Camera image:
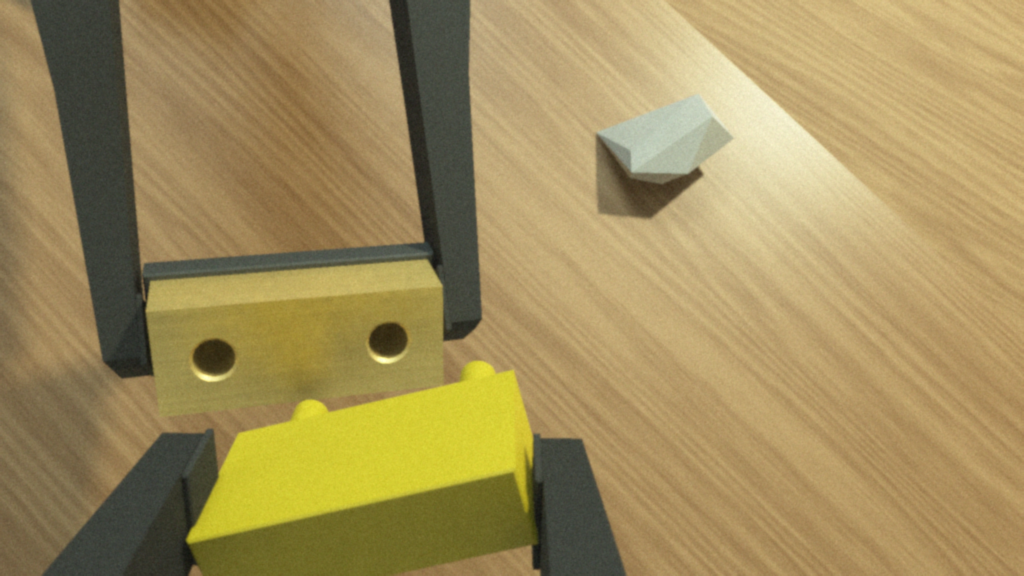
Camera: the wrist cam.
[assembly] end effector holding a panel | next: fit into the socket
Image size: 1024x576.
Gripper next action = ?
Swing the panel's tail end 15.2° right and 3.2° farther from the camera, pivoting on its leading end. Twist it 15.4° clockwise, as seen from its tail end. Move the panel 15 mm left and 10 mm closer to the camera. Then slide it straight in.

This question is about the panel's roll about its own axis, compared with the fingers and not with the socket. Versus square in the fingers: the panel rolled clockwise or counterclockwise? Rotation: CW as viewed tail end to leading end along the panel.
Counterclockwise
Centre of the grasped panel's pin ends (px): [394, 394]
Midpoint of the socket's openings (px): [303, 350]
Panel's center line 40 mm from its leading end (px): [369, 510]
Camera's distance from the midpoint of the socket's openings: 20.6 cm
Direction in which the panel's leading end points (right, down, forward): [-0.01, -0.38, 0.93]
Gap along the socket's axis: 10 mm
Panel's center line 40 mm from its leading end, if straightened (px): [434, 506]
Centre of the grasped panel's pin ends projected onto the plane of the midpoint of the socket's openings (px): [386, 373]
